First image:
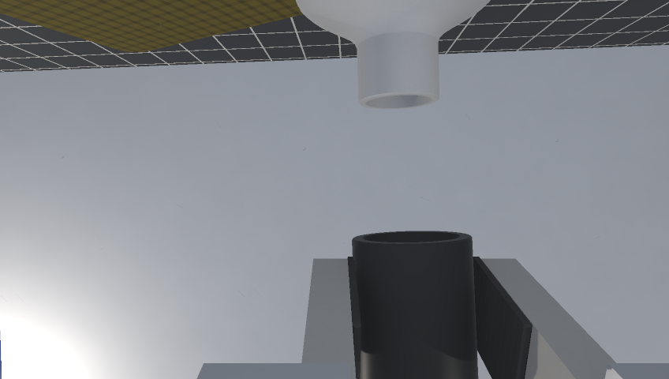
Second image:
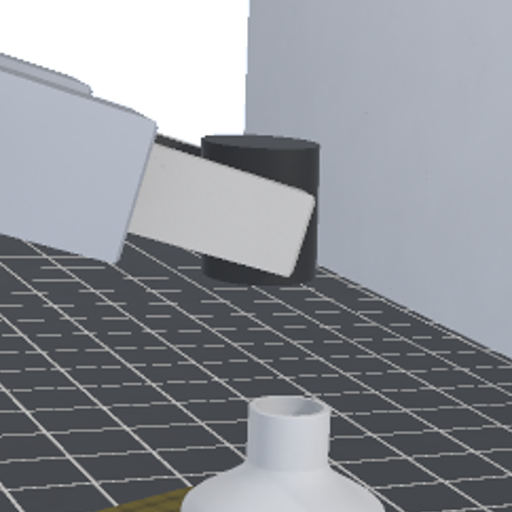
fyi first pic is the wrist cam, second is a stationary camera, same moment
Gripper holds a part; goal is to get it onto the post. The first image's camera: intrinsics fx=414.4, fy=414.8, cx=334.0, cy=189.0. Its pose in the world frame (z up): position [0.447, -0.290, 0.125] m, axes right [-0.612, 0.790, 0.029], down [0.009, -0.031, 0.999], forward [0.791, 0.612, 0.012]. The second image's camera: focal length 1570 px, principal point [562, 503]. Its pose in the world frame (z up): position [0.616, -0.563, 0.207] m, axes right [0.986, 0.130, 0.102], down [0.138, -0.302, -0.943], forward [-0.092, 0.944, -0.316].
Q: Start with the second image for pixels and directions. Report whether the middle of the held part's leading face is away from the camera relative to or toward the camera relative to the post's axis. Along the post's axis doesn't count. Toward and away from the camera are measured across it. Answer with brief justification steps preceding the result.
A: The second image: leading end at [258, 274], post at [290, 405]
The first image: leading end at [410, 236], post at [398, 102]
Let g be the gap along the axis, d the offset away from the second image's camera, and s the offset to the right in the second image
s ≈ -8.3 mm
In the second image it looks 29.1 mm out along the axis: 0.96 g + 0.27 d = 29.1
In the first image it looks 1.8 mm across the axis (right is positive): 0.87 d - 0.5 s = 1.8
Solving: g = 31.1 mm, d = -2.7 mm
So: toward

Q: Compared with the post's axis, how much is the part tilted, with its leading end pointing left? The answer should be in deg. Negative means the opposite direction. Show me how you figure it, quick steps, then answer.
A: Leading end at [258, 274]
20 mm back along its center line: [260, 185]
If it were straight, that would be at [262, 185]
The difference has a component of 2.2 px left
At about 4.61 px/mm, that's 2.2 / 4.61 = 0.5 mm
Its tail end leans asin(0.5 / 20) = 1° that way, so its leading end points right
So: -1
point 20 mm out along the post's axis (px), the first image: [400, 186]
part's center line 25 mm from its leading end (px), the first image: [415, 351]
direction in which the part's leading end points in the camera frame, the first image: [-0.04, -1.00, 0.01]
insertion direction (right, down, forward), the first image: [-0.03, -1.00, -0.01]
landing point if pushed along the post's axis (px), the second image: [253, 407]
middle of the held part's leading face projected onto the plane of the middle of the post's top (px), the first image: [406, 94]
